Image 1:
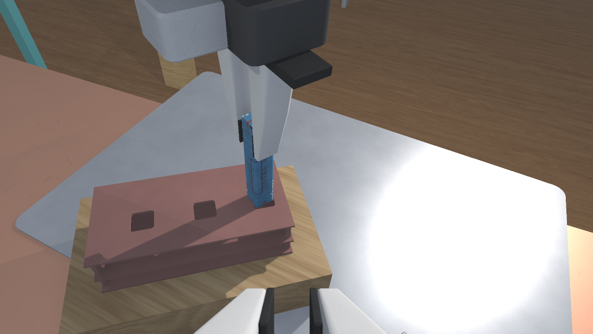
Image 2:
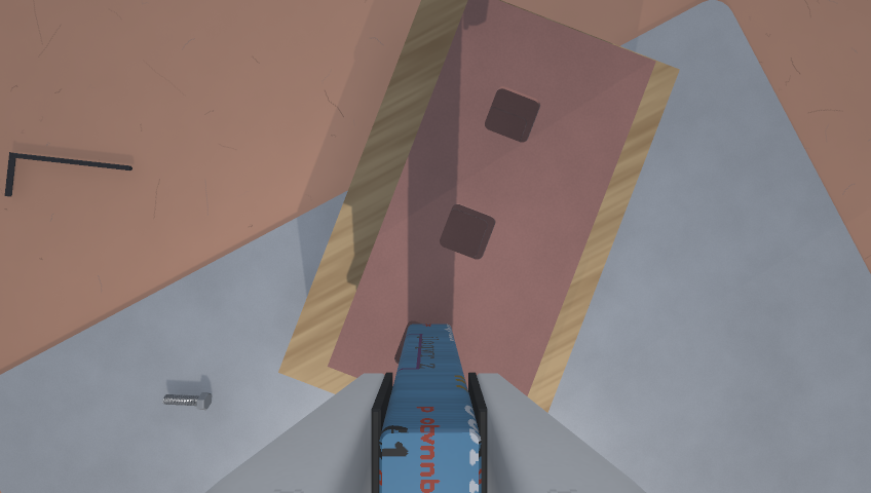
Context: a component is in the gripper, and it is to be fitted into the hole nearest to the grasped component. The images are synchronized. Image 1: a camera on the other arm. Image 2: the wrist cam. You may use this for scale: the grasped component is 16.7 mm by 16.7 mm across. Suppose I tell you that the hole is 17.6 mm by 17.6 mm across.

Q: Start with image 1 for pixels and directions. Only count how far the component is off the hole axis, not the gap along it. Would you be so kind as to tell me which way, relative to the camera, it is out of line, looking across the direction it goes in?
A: Away from the camera

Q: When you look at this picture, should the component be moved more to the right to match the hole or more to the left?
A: right

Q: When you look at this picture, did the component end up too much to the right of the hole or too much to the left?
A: left

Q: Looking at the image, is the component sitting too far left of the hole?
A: Yes

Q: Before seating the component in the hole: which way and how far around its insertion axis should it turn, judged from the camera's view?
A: clockwise 21.0°

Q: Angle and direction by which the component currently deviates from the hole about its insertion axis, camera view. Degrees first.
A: 21.0° counterclockwise
